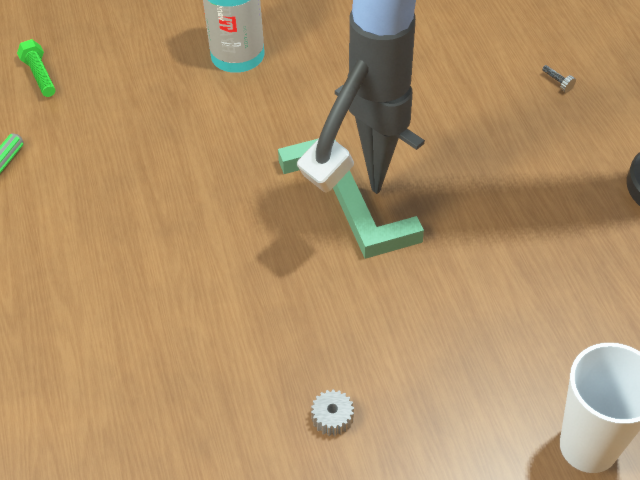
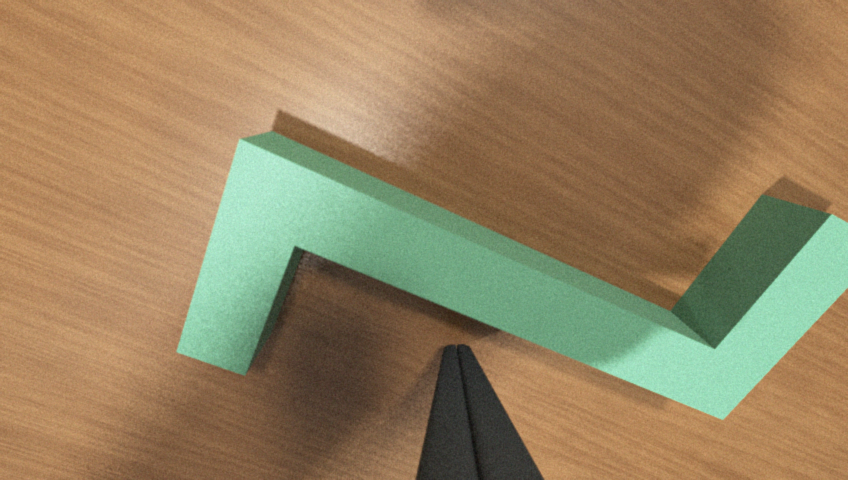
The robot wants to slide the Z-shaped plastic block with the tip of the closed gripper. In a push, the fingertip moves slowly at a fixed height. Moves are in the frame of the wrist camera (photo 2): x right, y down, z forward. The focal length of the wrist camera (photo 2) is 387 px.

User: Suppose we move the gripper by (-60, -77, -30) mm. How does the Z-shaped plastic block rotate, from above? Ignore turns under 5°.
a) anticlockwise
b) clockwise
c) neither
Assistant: b

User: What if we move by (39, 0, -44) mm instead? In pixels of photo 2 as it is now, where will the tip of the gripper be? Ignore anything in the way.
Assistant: (660, 408)

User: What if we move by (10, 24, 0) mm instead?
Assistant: (487, 423)

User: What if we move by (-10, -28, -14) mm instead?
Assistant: (426, 265)
